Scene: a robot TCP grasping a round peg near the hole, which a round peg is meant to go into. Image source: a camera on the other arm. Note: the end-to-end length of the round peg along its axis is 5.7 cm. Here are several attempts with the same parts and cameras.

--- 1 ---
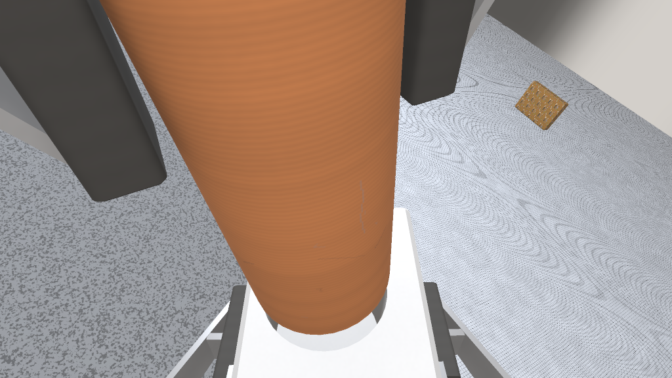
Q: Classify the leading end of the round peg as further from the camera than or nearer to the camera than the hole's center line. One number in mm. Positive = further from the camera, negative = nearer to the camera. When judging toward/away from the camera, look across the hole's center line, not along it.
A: -4
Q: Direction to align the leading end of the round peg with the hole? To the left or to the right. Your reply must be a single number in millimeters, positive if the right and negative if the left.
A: 1
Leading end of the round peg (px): (320, 266)

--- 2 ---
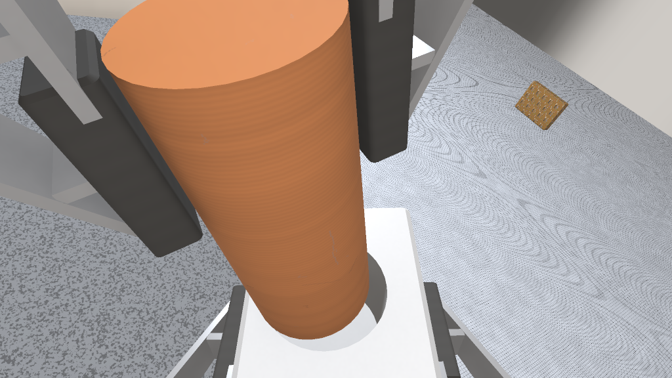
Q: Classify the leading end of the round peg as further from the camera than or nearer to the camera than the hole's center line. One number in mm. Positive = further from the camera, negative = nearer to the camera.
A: 1
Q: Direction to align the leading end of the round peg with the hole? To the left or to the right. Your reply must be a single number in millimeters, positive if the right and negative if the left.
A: 3
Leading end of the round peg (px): (312, 281)

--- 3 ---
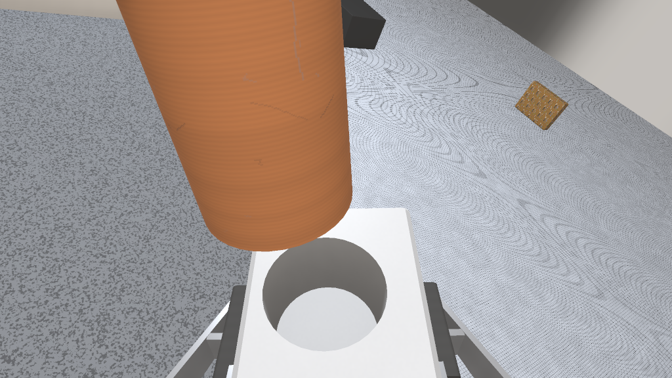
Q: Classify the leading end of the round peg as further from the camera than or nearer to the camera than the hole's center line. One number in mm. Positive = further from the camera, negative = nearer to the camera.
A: 2
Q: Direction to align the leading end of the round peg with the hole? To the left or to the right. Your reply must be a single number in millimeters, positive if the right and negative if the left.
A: 7
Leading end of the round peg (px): (278, 195)
